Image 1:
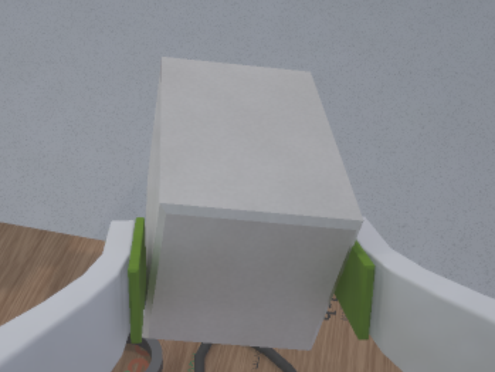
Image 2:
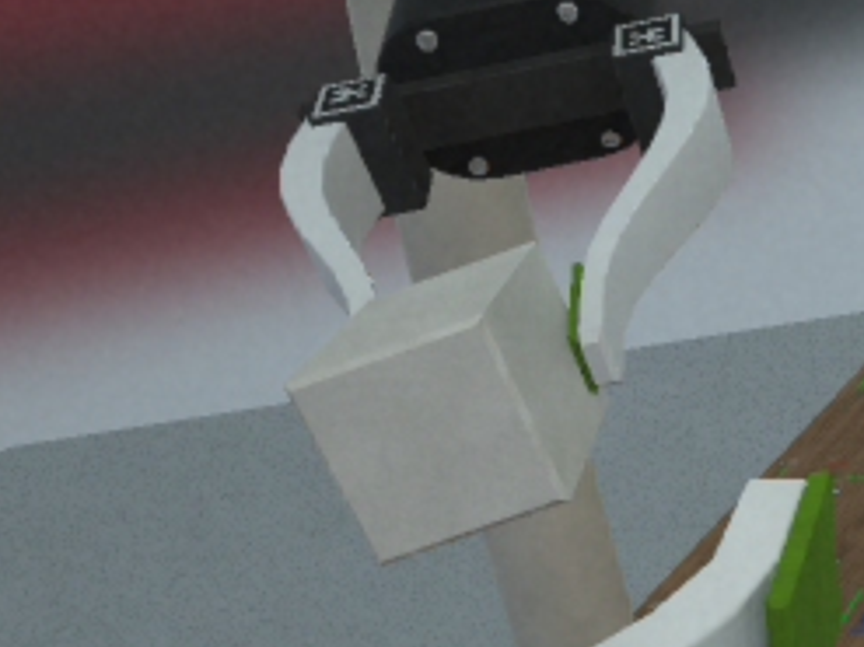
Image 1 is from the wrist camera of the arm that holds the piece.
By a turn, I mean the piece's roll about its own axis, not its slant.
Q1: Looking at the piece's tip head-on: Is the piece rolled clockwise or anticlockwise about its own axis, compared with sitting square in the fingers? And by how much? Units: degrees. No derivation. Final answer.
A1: 8° anticlockwise

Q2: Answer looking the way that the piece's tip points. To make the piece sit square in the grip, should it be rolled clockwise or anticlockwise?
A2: Anticlockwise

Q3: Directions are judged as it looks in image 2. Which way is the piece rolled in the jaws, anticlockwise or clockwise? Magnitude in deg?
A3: 8° anticlockwise

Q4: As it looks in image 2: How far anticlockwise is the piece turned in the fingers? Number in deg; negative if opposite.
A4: +8

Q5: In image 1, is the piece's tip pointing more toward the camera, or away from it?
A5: Away
